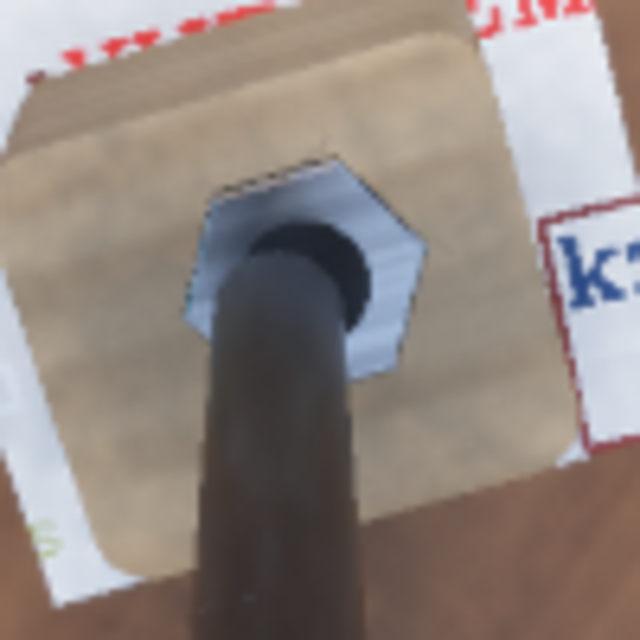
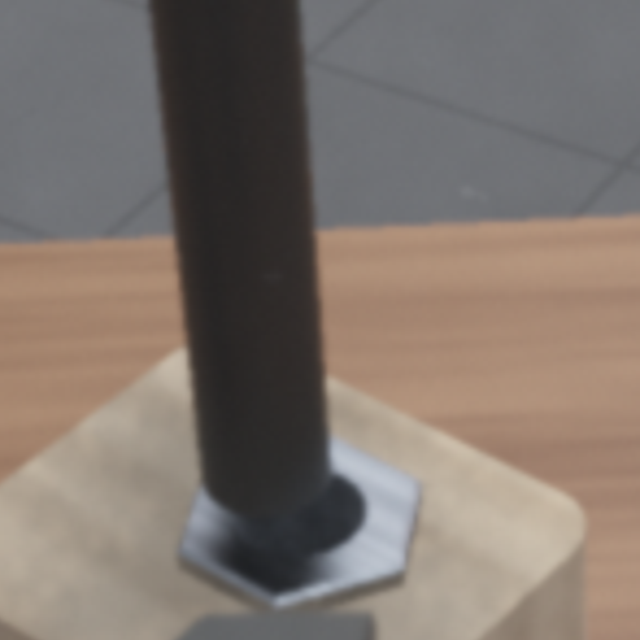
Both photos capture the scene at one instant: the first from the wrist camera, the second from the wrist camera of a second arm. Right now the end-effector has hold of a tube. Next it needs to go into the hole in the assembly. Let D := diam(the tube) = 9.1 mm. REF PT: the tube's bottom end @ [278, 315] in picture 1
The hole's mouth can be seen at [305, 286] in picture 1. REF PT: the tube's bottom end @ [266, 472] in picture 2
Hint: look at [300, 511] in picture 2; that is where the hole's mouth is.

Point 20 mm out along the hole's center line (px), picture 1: [307, 365]
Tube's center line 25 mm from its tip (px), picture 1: [277, 421]
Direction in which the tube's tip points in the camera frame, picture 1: [0.00, -0.42, 0.91]
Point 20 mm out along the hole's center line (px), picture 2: [282, 286]
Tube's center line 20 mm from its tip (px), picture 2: [246, 243]
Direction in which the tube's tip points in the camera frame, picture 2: [-0.02, 0.76, 0.65]
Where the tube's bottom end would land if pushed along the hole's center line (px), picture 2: [269, 504]
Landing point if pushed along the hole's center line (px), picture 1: [278, 304]

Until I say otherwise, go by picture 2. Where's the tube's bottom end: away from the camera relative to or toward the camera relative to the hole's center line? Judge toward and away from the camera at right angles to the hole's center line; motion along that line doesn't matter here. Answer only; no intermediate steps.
Away

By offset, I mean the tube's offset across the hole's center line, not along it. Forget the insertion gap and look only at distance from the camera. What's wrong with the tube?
Too far from the camera.

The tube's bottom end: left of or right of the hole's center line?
Left

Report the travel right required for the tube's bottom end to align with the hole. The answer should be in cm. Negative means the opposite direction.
0.2

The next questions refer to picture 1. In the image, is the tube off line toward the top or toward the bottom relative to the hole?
Toward the bottom

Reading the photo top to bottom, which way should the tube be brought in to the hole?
Toward the top
